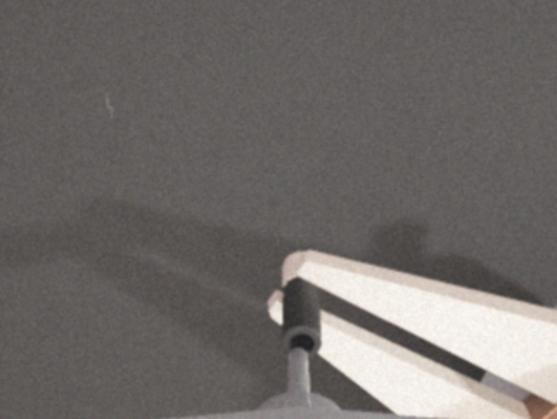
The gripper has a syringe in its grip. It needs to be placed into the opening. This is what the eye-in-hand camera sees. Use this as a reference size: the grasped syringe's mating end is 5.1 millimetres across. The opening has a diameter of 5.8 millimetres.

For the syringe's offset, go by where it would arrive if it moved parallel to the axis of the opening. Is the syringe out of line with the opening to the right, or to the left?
left
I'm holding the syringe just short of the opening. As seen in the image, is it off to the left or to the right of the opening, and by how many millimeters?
To the left, 0.8 mm
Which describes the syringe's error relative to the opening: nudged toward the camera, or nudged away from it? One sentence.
It's nudged away from the camera.
